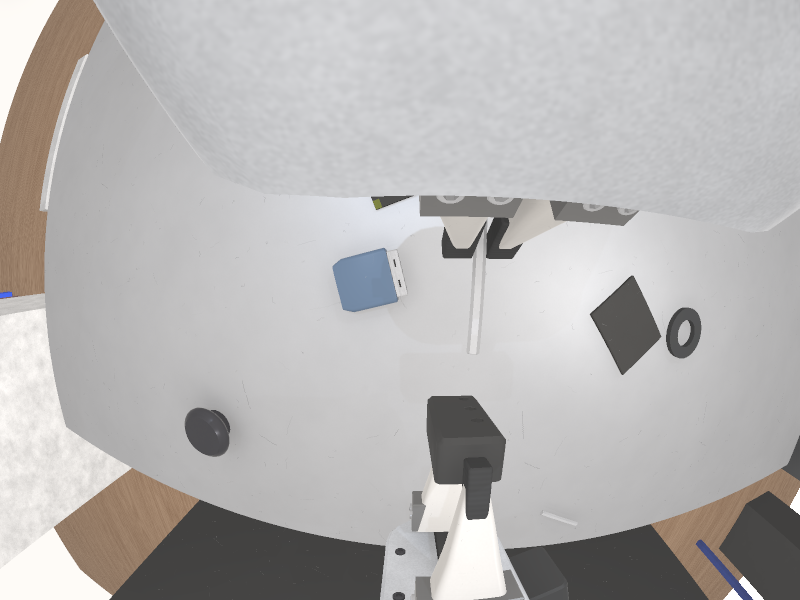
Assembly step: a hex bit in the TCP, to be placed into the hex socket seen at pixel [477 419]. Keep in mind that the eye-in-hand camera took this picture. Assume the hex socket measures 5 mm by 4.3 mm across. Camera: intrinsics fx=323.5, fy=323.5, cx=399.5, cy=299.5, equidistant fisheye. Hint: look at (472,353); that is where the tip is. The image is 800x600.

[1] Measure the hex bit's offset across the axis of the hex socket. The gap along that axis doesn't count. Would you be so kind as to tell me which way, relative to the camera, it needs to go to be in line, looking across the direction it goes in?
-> Away from the camera
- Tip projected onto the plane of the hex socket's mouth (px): (468,425)
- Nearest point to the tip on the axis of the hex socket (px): (481,351)
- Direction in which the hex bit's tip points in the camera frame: [-0.06, 1.00, 0.04]
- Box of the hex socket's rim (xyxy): [470, 417, 483, 422]
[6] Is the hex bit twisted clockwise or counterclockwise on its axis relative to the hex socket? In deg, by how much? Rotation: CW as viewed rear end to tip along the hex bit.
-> Unclear from this view: somewhere between 3° counterclockwise and 40° counterclockwise. I'd look again from closer, or from another side.
